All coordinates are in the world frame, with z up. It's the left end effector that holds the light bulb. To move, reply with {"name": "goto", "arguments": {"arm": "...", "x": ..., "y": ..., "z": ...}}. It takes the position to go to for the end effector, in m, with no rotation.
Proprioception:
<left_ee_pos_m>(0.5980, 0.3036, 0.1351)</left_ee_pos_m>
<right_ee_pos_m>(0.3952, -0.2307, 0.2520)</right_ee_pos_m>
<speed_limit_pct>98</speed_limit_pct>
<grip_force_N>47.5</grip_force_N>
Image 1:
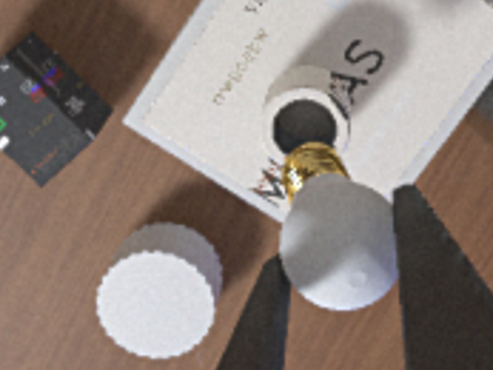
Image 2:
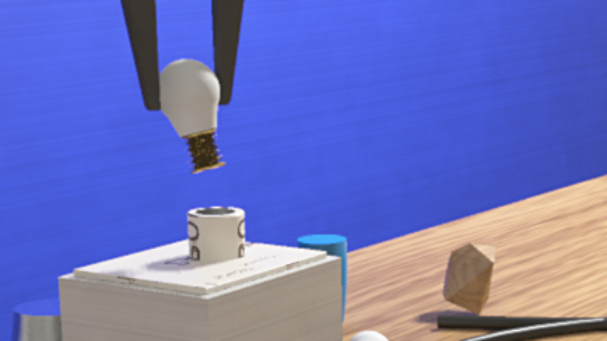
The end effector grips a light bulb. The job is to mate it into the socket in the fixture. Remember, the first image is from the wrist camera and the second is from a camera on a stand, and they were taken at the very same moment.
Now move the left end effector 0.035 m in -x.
{"name": "goto", "arguments": {"arm": "left", "x": 0.5630, "y": 0.3036, "z": 0.1351}}
